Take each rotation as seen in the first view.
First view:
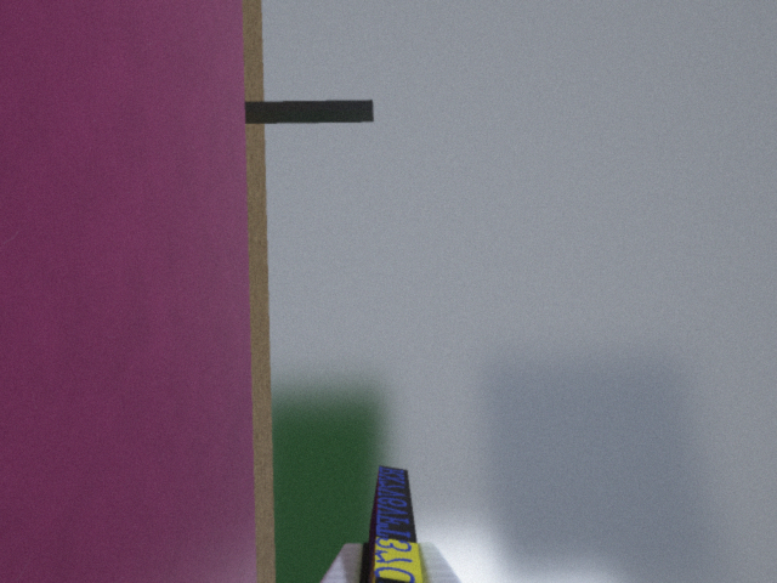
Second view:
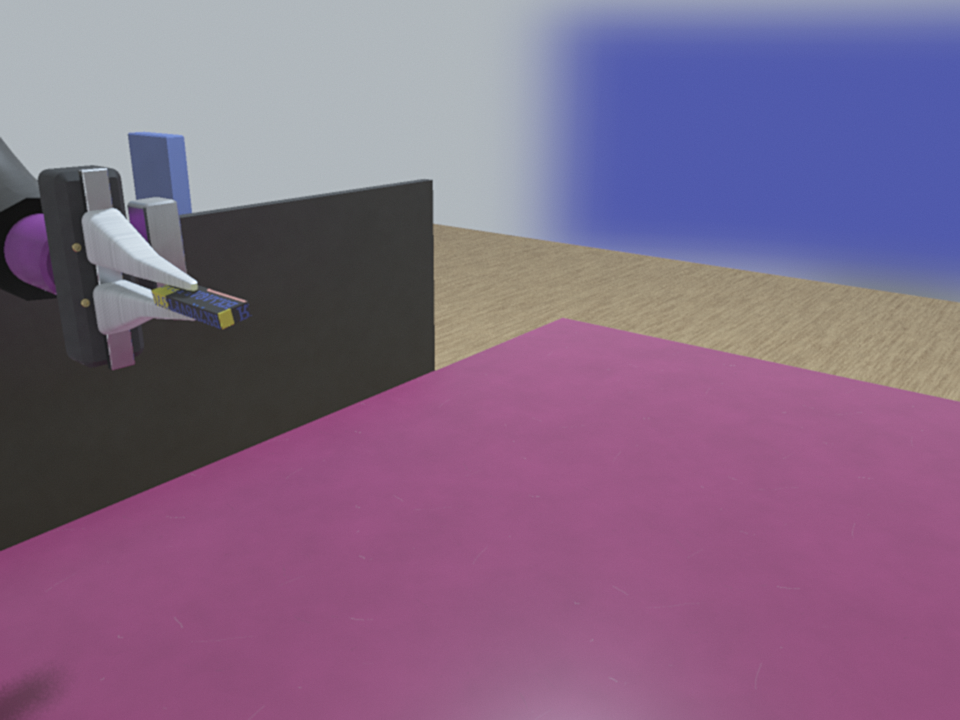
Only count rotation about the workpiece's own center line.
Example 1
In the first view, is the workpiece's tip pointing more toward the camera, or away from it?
away

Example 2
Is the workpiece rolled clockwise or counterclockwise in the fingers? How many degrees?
10° clockwise
